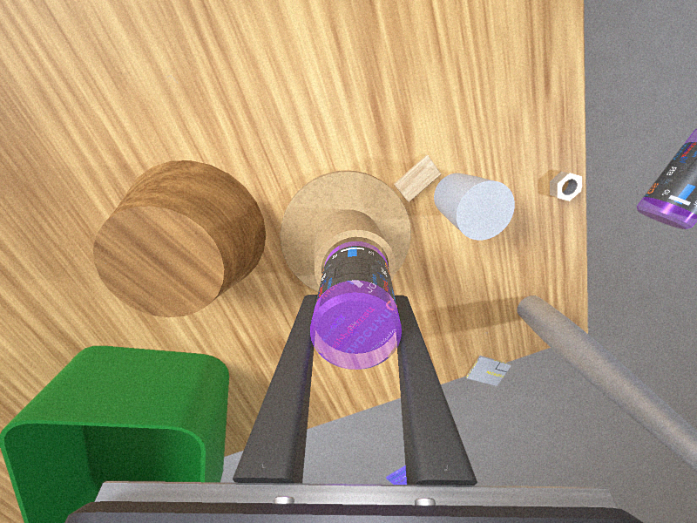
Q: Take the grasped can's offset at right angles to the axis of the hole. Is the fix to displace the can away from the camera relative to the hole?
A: Yes
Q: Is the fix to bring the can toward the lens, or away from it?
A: Away from the lens, 4 mm.
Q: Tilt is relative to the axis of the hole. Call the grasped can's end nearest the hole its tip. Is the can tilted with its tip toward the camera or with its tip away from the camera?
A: It's tilted 3° with its tip away from the camera.
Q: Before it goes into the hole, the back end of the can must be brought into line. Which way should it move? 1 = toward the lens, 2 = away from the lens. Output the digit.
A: 2
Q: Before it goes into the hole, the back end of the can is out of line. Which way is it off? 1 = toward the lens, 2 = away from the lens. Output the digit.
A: 1
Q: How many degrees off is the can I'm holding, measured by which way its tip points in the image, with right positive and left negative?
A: 7°
